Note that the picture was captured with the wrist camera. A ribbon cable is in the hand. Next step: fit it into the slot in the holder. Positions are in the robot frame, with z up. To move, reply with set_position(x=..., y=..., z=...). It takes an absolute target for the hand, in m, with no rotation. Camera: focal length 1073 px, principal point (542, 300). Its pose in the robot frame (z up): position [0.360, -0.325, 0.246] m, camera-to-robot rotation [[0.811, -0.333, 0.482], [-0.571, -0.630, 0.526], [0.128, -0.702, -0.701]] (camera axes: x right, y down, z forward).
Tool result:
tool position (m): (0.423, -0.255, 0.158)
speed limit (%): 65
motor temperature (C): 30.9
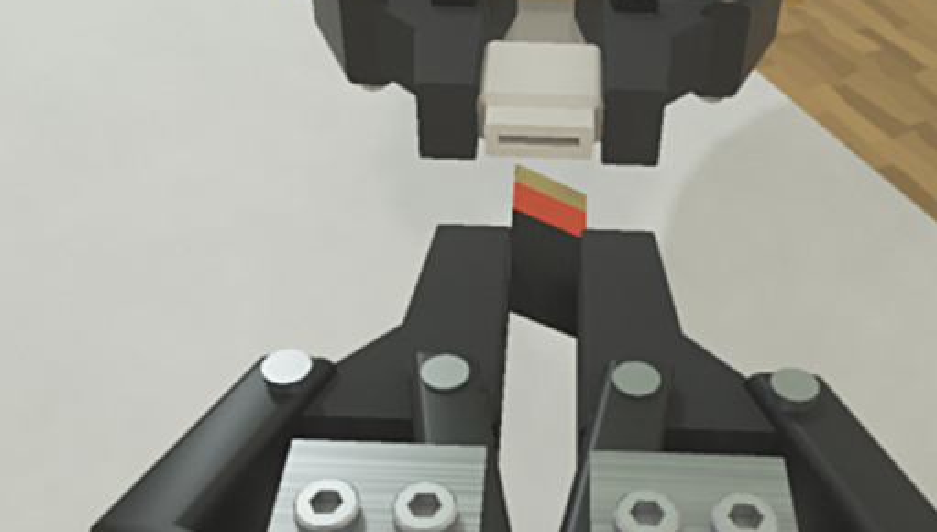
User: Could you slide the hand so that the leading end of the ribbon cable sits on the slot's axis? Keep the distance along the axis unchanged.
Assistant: set_position(x=0.422, y=-0.254, z=0.156)
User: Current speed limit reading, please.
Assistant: 65%
